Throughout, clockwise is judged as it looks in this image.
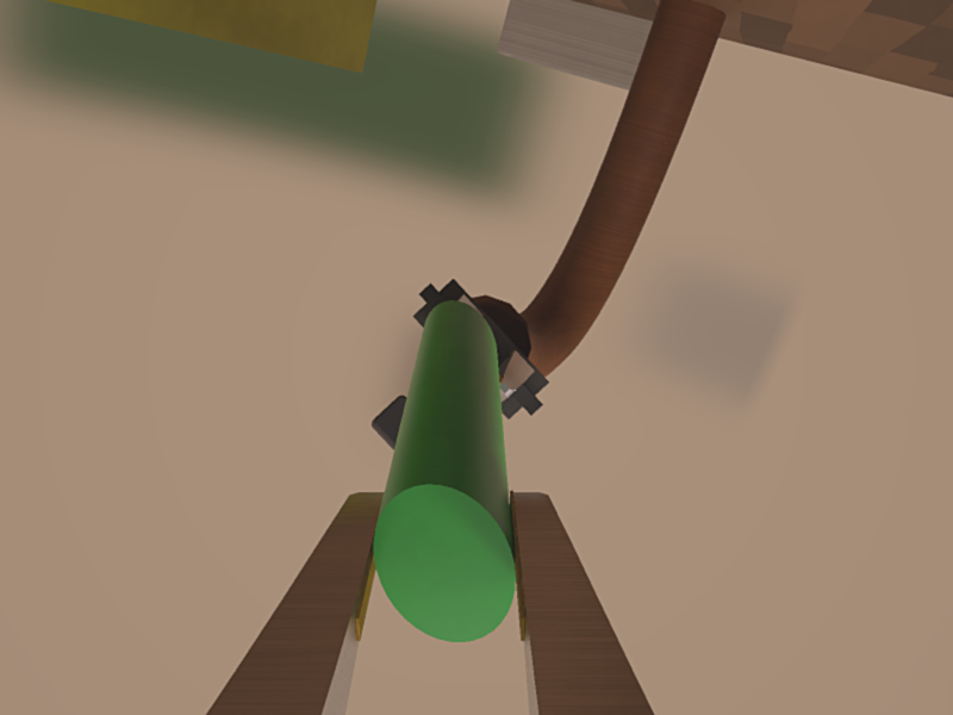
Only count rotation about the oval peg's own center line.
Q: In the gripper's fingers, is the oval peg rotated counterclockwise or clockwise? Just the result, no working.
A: counterclockwise
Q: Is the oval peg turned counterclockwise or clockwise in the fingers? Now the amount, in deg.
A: counterclockwise, 16.9°
